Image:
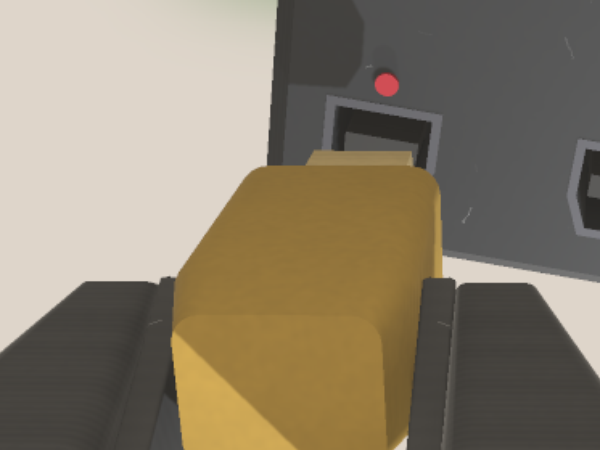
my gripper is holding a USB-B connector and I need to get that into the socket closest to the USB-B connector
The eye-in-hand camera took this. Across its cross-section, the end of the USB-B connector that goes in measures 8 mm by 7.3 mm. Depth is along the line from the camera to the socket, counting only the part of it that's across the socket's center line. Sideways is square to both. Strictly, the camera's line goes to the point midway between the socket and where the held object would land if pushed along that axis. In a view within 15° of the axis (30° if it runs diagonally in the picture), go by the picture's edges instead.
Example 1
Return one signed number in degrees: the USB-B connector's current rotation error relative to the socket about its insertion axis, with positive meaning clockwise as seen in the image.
-10
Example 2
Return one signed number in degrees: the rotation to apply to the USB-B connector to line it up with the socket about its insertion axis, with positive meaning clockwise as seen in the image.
10
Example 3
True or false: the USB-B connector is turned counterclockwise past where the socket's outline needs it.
True
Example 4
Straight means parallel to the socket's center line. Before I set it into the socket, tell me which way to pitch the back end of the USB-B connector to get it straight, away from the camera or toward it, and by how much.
Away from the camera by 10°
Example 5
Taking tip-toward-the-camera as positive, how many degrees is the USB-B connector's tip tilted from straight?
-10 degrees
